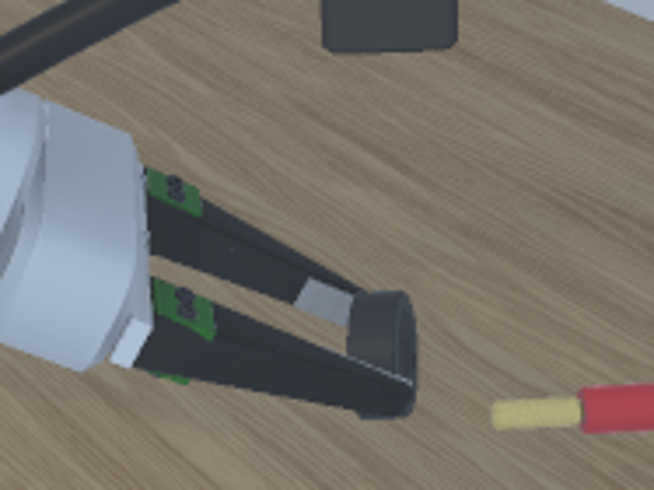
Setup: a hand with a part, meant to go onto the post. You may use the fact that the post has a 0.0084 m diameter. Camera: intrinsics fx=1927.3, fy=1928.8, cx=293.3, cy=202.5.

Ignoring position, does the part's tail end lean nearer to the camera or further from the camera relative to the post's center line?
Further
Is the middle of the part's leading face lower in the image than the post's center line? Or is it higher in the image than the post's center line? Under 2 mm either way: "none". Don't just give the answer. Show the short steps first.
Leading end at (406, 354), post at (491, 415)
Gap along the axis ≈ 24.8 mm
Pushed straight on, it lands at (492, 350)
Its miss has a component of 65.5 px toward the top of the picture
Scale that way ≈ 3.5 px/mm
Offset = 65.5 / 3.5 = 18.7 mm
=> Higher
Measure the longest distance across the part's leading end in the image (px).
128
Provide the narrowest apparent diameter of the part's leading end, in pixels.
25
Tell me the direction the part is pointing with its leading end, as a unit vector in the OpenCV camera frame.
[0.97, -0.04, -0.25]
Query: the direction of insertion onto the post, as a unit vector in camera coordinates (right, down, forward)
[1.00, -0.04, 0.08]
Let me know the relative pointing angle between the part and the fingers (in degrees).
39
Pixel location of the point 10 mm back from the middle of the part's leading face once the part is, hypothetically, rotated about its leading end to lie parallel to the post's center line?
(371, 356)
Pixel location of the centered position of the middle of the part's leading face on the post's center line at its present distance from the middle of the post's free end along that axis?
(406, 420)
